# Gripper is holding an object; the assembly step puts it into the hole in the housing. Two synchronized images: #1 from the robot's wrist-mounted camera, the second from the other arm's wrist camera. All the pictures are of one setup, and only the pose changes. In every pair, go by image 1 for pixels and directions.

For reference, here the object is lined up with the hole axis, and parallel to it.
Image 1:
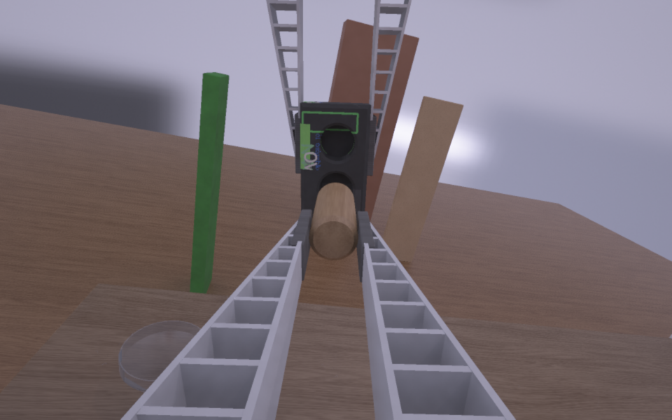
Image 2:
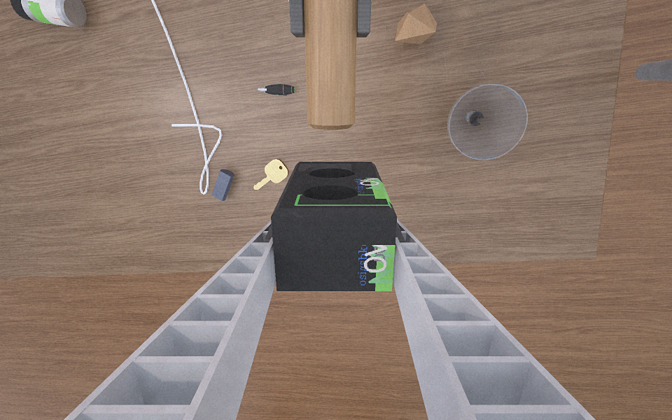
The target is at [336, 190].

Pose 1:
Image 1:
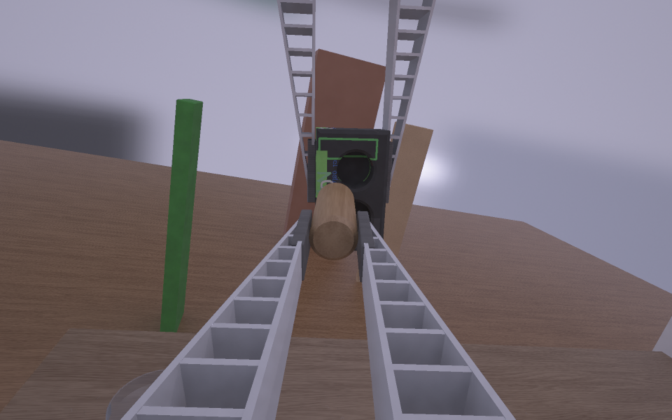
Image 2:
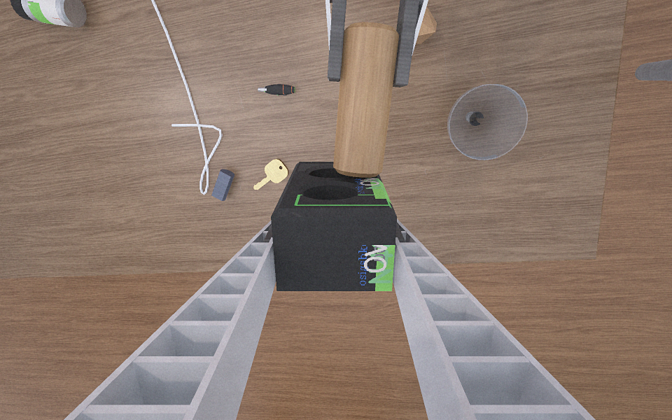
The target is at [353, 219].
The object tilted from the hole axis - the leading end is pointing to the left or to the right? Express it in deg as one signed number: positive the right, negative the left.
6
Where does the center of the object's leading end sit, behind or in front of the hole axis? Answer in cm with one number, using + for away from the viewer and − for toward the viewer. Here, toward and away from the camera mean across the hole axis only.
-1.6
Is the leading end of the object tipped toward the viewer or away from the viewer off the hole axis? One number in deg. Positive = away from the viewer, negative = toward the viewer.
-2
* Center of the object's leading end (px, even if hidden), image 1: [335, 199]
